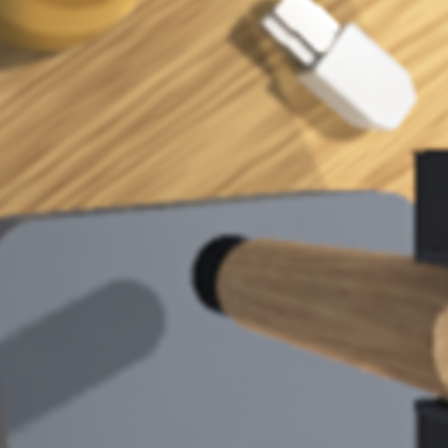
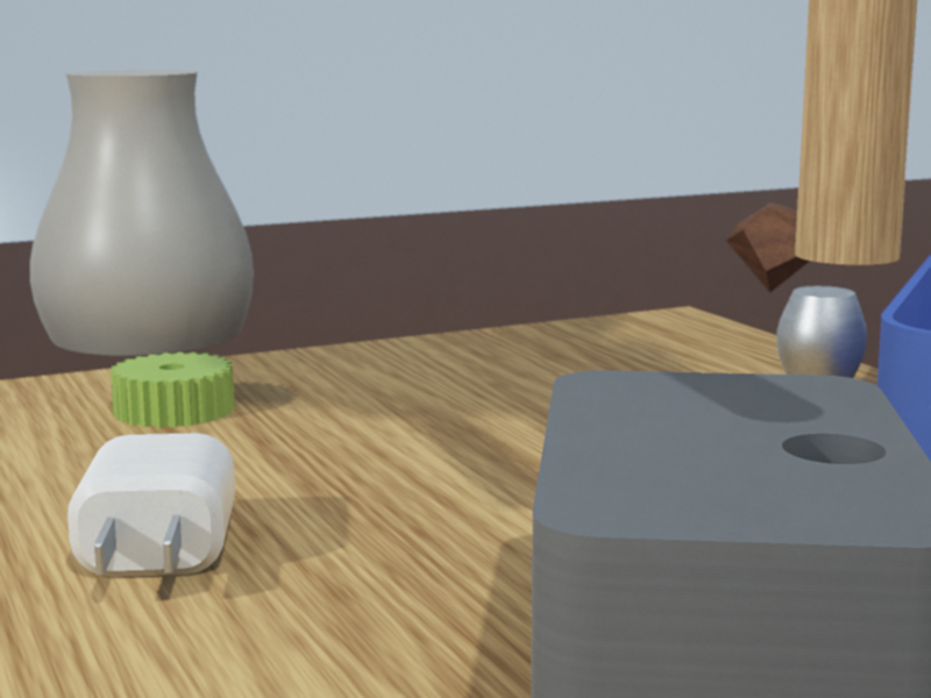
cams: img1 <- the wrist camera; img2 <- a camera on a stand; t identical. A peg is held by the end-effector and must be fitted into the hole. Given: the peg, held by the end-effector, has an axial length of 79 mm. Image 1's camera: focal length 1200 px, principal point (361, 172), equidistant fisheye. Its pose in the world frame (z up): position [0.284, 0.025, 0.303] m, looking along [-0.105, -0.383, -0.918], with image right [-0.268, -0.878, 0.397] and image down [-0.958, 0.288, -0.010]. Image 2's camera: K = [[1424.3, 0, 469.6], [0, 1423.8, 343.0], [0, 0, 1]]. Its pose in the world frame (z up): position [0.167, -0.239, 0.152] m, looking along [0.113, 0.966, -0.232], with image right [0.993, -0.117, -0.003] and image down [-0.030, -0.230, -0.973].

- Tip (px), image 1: (262, 284)
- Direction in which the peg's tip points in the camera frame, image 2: [0.00, 0.97, 0.23]
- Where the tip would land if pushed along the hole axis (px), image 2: (835, 441)
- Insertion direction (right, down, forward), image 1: [-0.40, 0.01, 0.92]
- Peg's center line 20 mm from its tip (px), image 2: (854, 124)
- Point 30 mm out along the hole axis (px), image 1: (283, 287)
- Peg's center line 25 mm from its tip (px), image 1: (316, 297)
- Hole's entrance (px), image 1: (230, 275)
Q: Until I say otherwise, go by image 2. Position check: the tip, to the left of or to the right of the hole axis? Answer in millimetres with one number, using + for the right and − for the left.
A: 0.3
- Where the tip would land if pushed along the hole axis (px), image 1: (212, 272)
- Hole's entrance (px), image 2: (833, 448)
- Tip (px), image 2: (846, 255)
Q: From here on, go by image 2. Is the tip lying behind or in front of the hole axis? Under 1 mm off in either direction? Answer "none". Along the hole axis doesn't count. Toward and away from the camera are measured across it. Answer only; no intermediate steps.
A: Behind
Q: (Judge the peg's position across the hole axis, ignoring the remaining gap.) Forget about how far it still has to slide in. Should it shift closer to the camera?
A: Yes
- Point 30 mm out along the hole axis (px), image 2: (844, 259)
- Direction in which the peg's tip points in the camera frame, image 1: [-0.40, 0.01, 0.92]
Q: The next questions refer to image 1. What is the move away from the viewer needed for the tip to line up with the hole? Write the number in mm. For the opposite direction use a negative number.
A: 3.8
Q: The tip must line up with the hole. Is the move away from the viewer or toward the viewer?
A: Away
